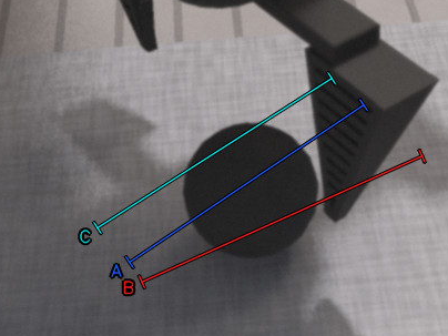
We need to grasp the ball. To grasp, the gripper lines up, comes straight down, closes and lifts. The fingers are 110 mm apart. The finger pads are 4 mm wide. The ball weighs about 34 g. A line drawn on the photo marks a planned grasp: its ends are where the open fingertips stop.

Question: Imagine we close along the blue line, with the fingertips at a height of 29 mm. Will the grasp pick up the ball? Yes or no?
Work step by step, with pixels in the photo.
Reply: Open fingertips: [129, 262] and [363, 105]
Way in: clear.
The fingers overlap it by 19 mm from their tips.
Width at the pads: 45 mm
Once gripped, the pads press on it about 10° from head-on.
Weight: about 34 g
Center of mass: [251, 190], 1 mm horizontally from the middle of where it's gripped
The pads can hold that.
Answer: Yes
